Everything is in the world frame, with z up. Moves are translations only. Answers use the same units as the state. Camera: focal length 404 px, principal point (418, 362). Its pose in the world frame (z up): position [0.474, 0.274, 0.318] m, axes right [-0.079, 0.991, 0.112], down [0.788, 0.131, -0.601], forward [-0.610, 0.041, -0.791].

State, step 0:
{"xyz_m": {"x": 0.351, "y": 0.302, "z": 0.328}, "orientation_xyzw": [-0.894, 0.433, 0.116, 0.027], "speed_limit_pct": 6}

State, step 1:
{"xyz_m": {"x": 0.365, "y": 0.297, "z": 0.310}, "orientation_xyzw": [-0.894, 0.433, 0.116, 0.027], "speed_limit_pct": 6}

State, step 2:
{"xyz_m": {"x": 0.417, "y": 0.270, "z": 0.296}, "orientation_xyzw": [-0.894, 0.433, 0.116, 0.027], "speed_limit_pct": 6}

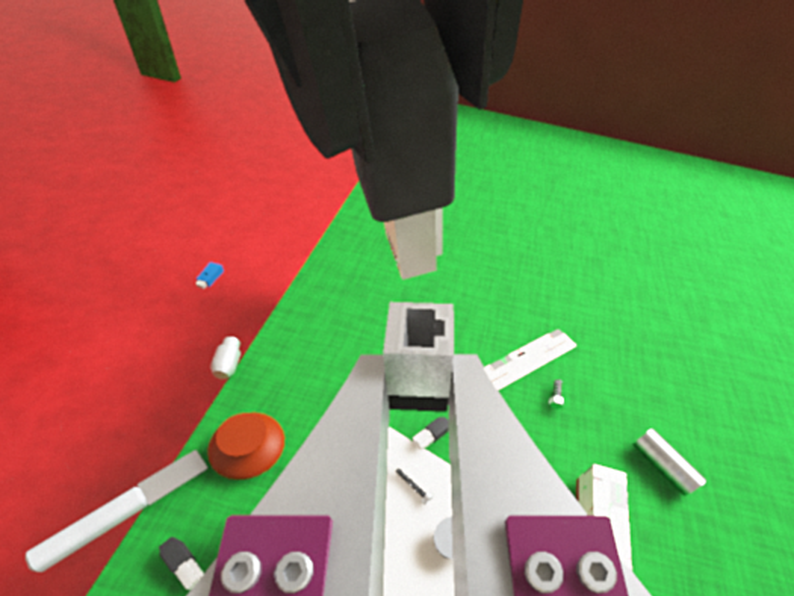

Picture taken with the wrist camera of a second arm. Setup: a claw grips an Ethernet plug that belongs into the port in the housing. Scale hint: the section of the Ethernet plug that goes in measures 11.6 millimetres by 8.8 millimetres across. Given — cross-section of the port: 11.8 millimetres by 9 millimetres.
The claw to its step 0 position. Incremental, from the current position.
{"x": -0.066, "y": 0.032, "z": 0.032}
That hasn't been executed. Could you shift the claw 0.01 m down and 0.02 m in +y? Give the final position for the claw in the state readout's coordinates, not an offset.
{"x": 0.417, "y": 0.290, "z": 0.286}
